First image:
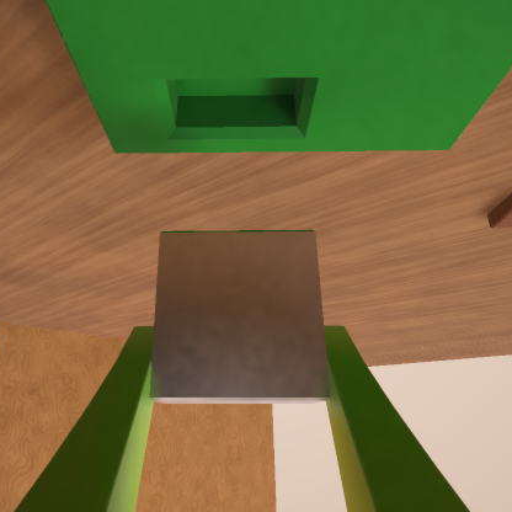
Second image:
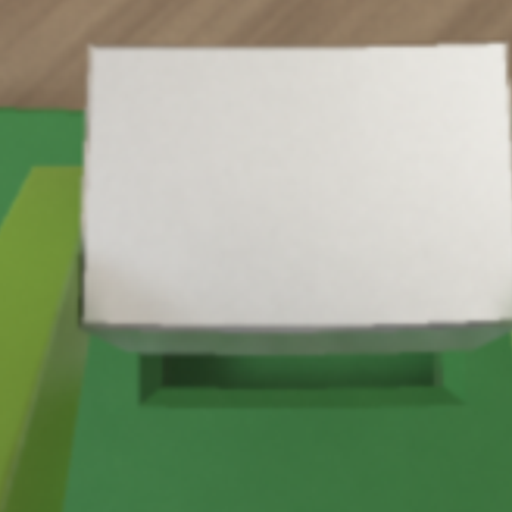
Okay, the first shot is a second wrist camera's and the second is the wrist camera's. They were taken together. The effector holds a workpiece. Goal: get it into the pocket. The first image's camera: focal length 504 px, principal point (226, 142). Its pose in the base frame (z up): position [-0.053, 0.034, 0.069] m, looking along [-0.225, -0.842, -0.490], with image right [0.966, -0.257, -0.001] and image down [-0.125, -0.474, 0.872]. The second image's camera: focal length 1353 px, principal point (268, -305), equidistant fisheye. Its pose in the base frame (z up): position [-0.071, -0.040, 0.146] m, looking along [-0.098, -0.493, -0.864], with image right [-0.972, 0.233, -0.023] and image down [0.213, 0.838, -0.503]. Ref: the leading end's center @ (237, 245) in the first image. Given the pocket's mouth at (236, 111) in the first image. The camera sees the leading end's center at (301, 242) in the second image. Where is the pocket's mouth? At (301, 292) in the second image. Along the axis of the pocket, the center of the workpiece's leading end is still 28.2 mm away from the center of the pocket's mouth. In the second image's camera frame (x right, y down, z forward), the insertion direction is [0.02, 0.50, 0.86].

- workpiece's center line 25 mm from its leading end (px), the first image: (239, 398)
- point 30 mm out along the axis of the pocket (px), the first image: (237, 253)
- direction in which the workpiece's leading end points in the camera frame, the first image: [0.00, -0.88, 0.48]
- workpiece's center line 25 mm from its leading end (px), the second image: (300, 186)
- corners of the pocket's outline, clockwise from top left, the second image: (163, 197), (439, 195), (445, 385), (159, 387)
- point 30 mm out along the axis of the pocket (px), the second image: (302, 258)
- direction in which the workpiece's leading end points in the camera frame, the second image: [0.03, 0.51, 0.86]
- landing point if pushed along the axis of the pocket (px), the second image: (301, 277)
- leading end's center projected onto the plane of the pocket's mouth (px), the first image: (236, 115)

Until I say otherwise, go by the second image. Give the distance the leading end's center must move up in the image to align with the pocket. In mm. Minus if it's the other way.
-1.5

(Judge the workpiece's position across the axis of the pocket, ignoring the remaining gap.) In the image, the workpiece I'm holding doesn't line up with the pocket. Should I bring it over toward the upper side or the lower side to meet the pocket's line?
lower

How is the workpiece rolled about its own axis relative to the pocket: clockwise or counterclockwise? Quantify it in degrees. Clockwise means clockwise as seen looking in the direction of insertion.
0°

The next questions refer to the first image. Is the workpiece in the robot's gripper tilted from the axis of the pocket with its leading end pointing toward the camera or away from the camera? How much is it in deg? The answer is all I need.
toward, 1°
